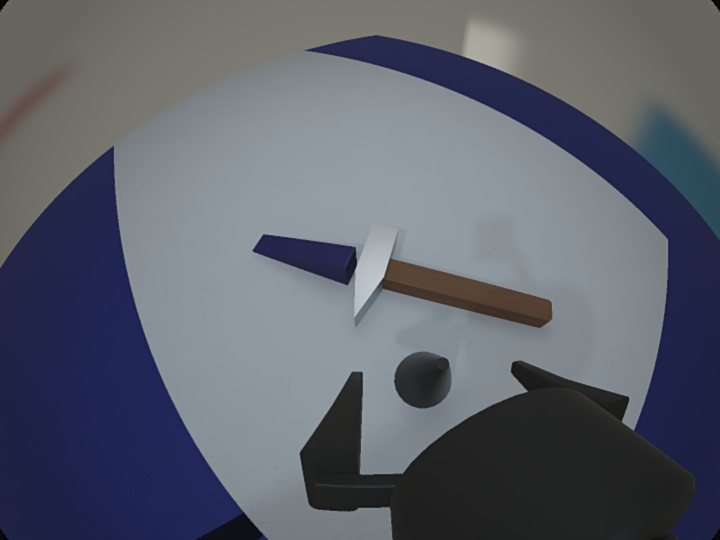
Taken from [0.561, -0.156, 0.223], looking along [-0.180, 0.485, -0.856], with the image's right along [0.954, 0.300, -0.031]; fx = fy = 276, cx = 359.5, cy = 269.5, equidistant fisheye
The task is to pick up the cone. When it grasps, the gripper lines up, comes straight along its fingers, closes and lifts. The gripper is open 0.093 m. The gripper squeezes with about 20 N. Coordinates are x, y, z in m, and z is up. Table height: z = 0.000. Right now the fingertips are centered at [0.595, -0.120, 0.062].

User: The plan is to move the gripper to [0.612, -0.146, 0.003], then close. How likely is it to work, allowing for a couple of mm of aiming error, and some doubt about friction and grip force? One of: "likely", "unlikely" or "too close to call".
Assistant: unlikely

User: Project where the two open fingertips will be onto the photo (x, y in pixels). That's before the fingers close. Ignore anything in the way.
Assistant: [374, 426] and [490, 415]

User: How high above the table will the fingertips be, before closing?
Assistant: 0.003 m
